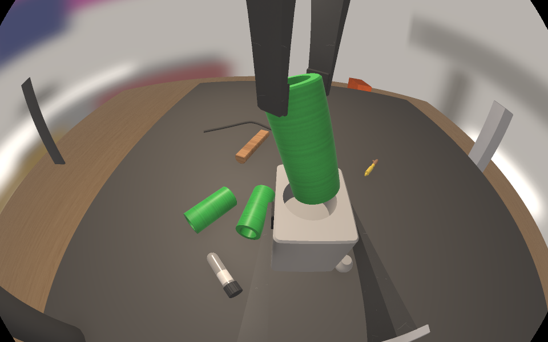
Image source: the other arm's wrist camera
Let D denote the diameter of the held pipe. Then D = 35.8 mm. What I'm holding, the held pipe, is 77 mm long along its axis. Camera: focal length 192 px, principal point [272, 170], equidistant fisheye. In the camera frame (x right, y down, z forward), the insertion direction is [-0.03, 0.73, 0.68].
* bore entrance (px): [310, 197]
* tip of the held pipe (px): [315, 186]
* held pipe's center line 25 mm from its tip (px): [309, 158]
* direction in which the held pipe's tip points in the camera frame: [0.30, 0.78, 0.55]
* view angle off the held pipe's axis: 48 degrees
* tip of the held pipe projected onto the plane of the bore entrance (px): [314, 192]
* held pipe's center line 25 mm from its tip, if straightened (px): [322, 160]

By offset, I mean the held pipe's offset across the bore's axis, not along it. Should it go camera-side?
Yes.

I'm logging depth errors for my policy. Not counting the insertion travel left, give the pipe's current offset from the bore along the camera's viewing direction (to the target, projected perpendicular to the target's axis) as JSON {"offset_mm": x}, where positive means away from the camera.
{"offset_mm": 5.9}

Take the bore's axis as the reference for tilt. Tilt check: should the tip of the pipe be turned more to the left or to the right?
left

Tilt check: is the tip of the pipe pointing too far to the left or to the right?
right
